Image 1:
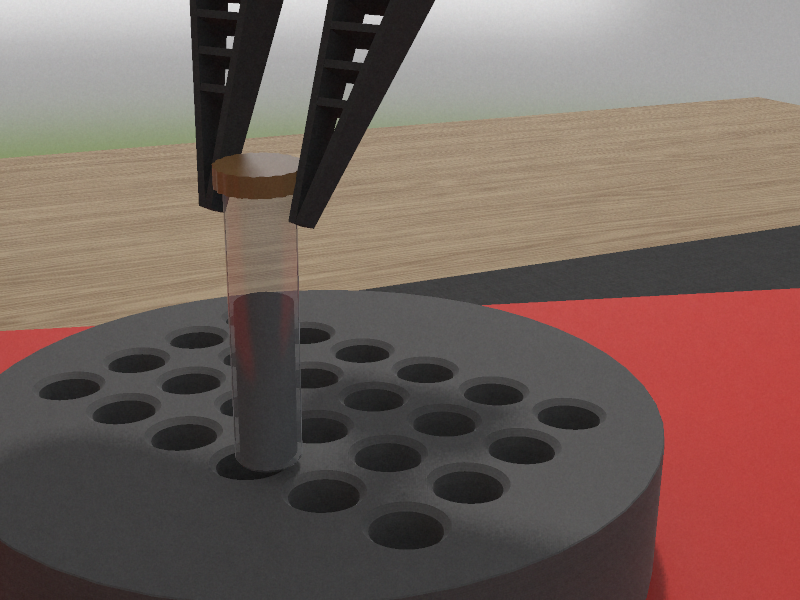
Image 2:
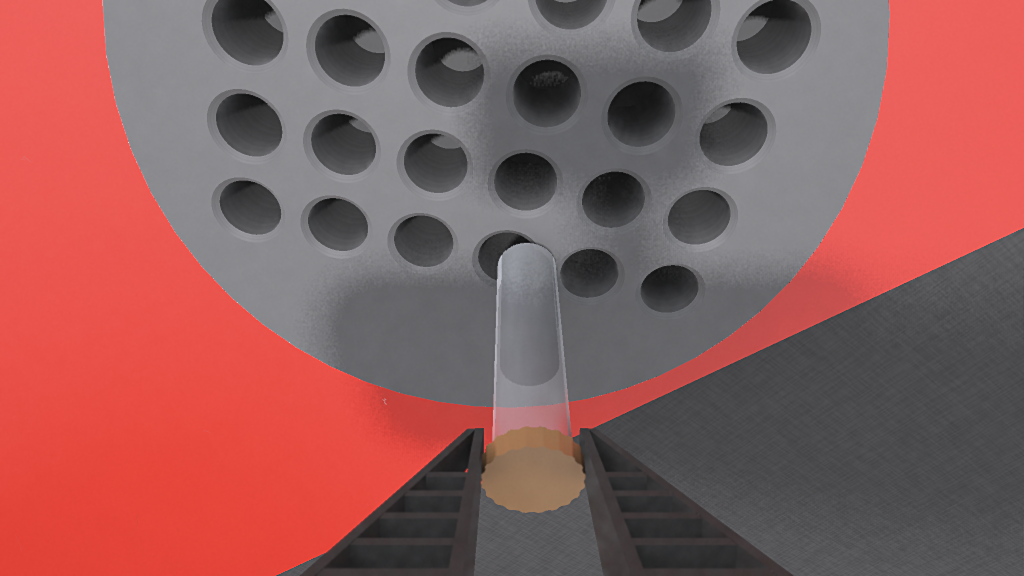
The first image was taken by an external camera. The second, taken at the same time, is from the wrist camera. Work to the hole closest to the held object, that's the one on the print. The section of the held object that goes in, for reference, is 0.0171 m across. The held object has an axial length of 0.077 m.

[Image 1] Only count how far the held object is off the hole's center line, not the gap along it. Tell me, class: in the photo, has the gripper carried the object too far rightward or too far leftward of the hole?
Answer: It has carried it too far rightward.
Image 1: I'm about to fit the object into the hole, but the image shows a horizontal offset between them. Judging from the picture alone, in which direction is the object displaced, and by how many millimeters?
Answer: Right, 4.8 mm.
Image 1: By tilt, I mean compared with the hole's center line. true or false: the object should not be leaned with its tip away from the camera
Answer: true
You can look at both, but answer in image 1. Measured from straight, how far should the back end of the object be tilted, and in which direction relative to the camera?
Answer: 3°, away from the camera
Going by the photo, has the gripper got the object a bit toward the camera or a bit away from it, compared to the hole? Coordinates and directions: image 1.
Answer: A bit toward the camera, 3.3 mm.
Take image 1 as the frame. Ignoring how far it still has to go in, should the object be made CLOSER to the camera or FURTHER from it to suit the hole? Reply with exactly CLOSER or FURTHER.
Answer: FURTHER
